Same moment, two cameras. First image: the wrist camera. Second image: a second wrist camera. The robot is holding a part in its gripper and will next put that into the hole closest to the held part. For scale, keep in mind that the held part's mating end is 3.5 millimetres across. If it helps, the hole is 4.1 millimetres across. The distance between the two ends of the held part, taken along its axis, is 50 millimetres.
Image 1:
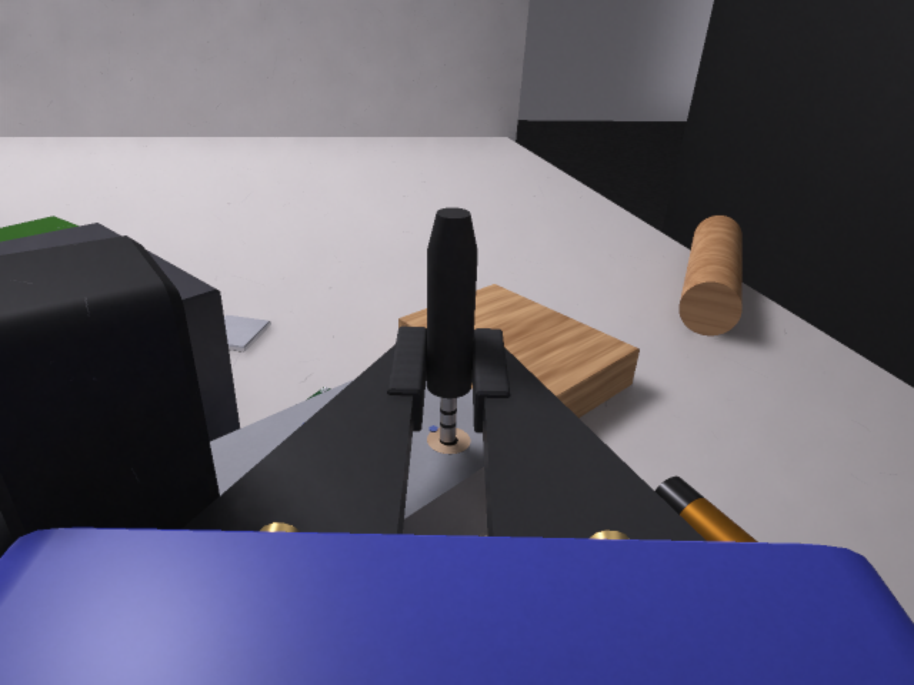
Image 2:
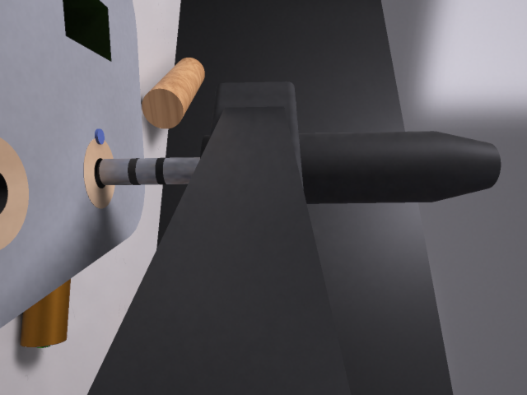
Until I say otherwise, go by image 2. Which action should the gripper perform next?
It's lined up and straight, so guide it straight in.
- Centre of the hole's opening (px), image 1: (448, 440)
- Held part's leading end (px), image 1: (447, 439)
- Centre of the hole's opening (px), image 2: (100, 173)
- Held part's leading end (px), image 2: (101, 172)
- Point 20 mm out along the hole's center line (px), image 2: (251, 172)
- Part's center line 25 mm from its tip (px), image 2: (290, 169)
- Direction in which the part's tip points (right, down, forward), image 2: [-1.00, 0.01, 0.02]
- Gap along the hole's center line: 0.2 mm
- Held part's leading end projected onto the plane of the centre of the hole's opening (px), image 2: (100, 172)
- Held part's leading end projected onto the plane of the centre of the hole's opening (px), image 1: (447, 440)
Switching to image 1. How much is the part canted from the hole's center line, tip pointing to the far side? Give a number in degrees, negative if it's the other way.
1
